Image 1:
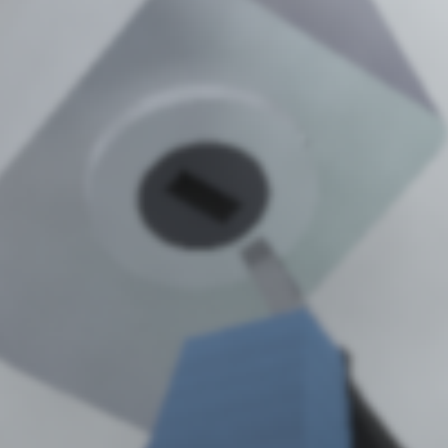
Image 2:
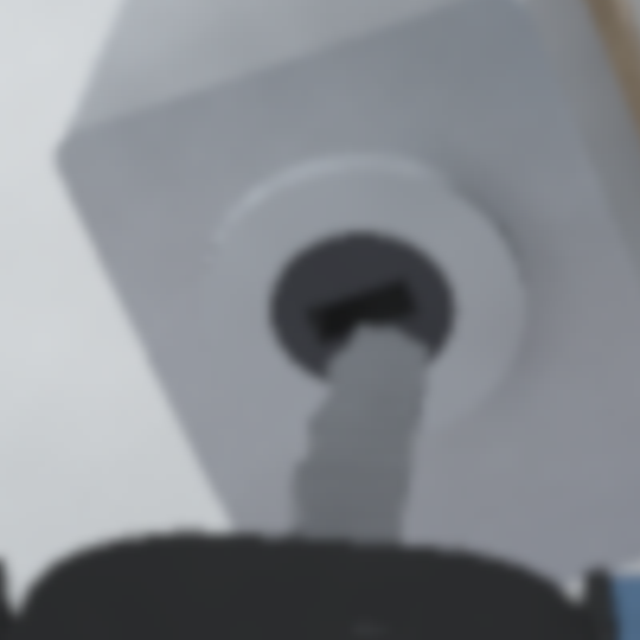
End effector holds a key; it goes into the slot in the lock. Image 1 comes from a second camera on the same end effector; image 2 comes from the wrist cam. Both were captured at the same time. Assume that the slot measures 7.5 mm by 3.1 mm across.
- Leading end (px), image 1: (256, 250)
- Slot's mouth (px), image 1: (203, 197)
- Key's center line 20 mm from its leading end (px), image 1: (321, 364)
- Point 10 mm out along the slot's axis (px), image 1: (219, 255)
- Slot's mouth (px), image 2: (362, 311)
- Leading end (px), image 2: (375, 346)
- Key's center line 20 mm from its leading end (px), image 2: (344, 475)
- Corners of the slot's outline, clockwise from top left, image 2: (303, 309), (405, 277), (421, 313), (319, 345)
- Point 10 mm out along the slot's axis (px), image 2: (356, 382)
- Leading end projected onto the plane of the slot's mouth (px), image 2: (379, 273)
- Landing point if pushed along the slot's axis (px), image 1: (237, 190)
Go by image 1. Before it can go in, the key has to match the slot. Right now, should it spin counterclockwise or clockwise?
counterclockwise
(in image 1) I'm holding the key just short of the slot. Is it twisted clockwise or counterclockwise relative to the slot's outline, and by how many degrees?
Clockwise, 23 degrees.
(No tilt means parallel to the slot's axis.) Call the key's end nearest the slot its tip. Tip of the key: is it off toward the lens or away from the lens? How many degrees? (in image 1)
Away from the lens, 5°
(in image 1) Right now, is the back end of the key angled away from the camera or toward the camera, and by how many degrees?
Toward the camera, 5 degrees
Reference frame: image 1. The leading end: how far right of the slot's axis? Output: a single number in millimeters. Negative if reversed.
3.3
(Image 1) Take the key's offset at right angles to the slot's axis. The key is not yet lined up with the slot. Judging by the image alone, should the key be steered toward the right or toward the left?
Toward the left
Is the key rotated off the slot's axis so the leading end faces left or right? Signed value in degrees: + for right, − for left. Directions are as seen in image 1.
-6
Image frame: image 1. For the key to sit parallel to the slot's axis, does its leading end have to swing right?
Yes
